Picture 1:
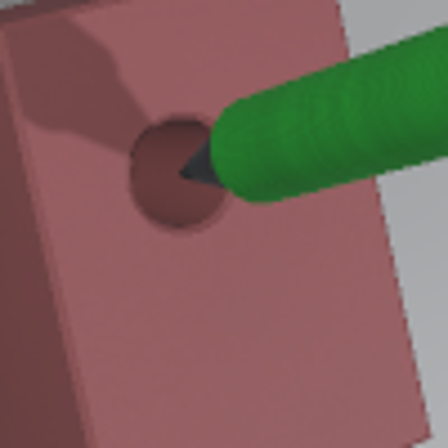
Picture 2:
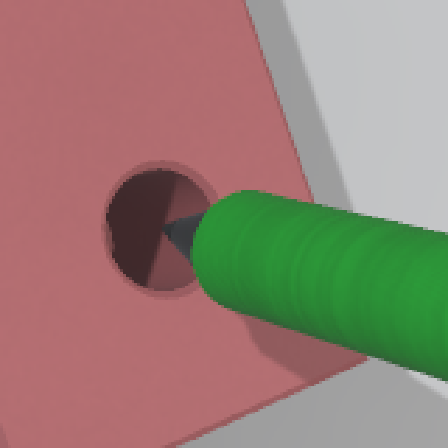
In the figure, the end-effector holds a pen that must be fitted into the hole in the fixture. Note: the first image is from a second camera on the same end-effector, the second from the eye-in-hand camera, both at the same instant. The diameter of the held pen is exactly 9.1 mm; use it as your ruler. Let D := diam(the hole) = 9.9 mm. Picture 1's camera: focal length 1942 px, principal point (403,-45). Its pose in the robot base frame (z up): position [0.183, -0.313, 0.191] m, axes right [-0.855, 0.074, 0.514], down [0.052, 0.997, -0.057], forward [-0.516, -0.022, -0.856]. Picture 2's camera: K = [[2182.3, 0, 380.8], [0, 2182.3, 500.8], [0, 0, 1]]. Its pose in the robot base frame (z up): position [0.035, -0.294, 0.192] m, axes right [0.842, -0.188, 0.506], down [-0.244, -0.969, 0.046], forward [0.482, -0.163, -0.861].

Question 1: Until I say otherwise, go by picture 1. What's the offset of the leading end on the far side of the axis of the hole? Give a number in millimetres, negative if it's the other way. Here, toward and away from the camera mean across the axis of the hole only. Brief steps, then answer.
Picture 1: leading end at (184,173), hole at (184,173)
Picture 2: leading end at (167,229), hole at (165,229)
Let g be the gap along the axis, d the offset away from picture 1's camera, and s the offset downward in picture 1
s ≈ 0.0 mm
In picture 1 it looks 0.0 mm out along the axis: 0.42 g + 0.91 d = 0.0
In picture 2 it looks 0.2 mm out along the axis: 0.42 g - 0.9 d + 0.13 s = 0.2
Solving: g = 0.2 mm, d = -0.1 mm
Answer: -0.1
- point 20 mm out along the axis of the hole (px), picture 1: (287,182)
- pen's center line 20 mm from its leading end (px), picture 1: (291,139)
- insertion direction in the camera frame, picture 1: [-0.51, 0.06, 0.86]
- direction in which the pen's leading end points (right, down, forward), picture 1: [-0.53, 0.23, 0.82]
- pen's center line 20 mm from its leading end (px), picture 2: (281,260)
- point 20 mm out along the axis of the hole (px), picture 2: (281,212)
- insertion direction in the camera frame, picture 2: [-0.51, -0.05, 0.86]
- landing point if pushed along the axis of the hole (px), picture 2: (166,229)
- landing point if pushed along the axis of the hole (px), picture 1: (183,173)
